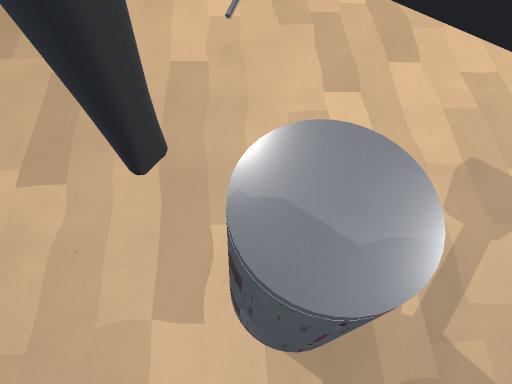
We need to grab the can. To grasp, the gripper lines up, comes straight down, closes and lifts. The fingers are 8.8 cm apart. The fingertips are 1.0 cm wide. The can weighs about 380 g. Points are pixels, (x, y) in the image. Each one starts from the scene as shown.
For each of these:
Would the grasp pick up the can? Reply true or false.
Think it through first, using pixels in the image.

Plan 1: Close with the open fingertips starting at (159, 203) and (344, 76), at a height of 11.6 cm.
Way in: clear.
Between the pads: nothing. They close 0.6 cm short of it.
Answer: false

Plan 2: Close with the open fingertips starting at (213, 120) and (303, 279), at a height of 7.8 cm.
Way in: a finger hits the can at (313, 262).
Answer: false

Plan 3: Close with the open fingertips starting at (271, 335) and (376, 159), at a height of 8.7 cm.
Way in: clear.
The fingers overlap it by 2.3 cm from their tips.
Width at the pads: 7.3 cm
Once gripped, the pads press on it head-on.
Weight: about 380 g
Center of mass: (306, 256), 0.5 cm horizontally from the middle of where it's gripped
The pads can hold that.
Answer: true

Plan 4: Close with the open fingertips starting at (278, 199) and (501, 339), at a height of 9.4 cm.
Way in: a finger hits the can at (283, 168).
Answer: false
